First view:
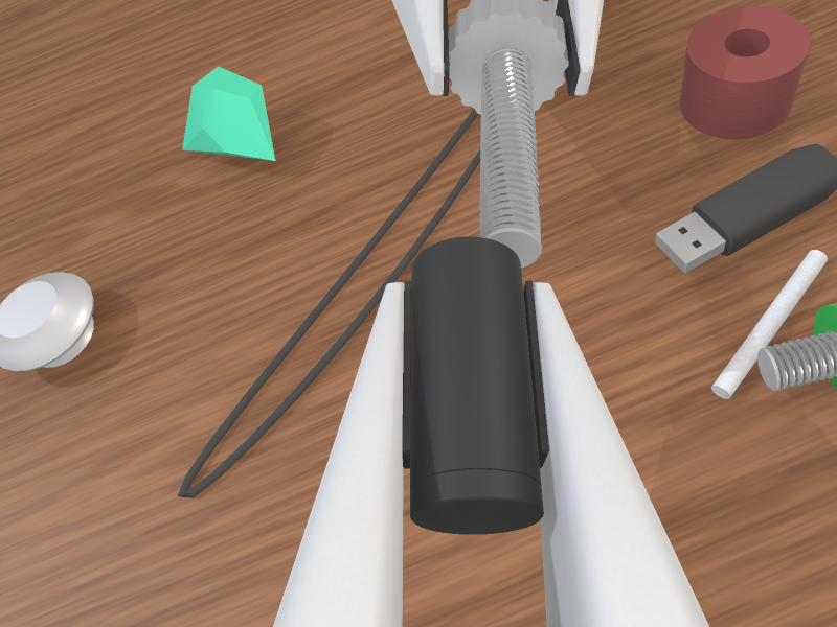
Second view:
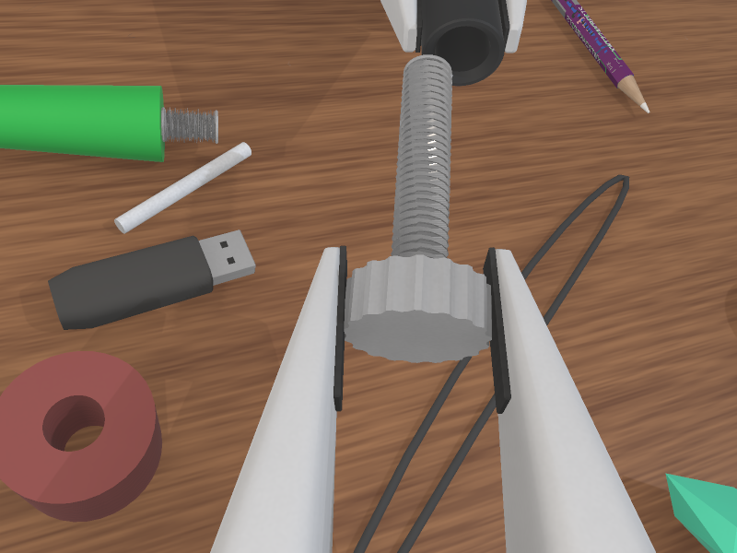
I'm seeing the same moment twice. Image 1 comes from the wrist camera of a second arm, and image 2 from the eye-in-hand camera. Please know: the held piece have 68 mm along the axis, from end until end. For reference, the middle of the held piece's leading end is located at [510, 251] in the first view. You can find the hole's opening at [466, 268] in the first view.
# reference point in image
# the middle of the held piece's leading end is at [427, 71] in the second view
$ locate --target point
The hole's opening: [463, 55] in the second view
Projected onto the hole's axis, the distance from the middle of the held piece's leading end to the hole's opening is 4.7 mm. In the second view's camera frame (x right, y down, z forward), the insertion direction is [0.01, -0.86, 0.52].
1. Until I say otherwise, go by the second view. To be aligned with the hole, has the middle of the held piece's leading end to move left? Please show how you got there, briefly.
Tip at [427, 71], hole at [463, 55]
Gap along the axis ≈ 4.7 mm
Pushed straight in, it lands at [427, 58]
Its miss has a component of 36.1 px left
Scale that way ≈ 4.15 px/mm
Offset = 36.1 / 4.15 = 8.7 mm
=> no
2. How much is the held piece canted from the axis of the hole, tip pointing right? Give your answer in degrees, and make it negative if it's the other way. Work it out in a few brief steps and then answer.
Tip at [427, 71]
50 mm back along its center line: [419, 254]
If it were straight, that would be at [436, 243]
The difference has a component of 18.5 px left
At about 4.95 px/mm, that's 18.5 / 4.95 = 3.7 mm
Its rear end leans asin(3.7 / 50) = 4° that way, so its tip points right
=> 4
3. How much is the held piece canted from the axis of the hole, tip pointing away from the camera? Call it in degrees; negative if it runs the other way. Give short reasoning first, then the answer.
Tip at [427, 71]
50 mm back along its center line: [419, 254]
If it were straight, that would be at [436, 243]
The difference has a component of 10.9 px away from the camera
At about 2.74 px/mm, that's 10.9 / 2.74 = 4.0 mm
Its rear end leans asin(4.0 / 50) = 5° that way, so its tip points towards the camera
=> -5
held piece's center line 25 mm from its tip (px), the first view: [508, 161]
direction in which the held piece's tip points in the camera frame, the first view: [-0.06, 0.80, -0.59]
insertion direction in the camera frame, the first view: [0.00, 0.85, -0.52]
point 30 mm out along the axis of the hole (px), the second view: [471, 147]
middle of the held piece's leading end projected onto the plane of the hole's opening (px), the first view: [512, 271]
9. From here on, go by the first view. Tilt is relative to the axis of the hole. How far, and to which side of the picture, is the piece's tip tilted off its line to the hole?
3° to the left
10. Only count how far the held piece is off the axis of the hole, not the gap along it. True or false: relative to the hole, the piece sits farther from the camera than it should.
True
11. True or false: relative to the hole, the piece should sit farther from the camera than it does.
False
